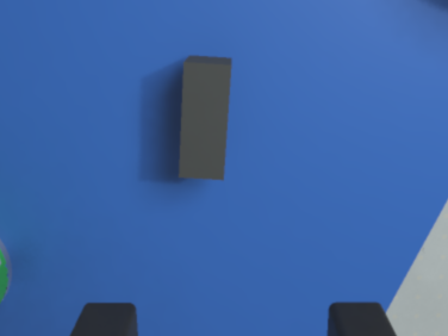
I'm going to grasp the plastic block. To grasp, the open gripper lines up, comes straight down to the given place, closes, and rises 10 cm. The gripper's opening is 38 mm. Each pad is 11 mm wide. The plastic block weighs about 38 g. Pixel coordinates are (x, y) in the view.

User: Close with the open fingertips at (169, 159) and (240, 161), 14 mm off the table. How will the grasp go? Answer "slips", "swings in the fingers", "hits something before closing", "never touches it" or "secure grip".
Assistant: secure grip
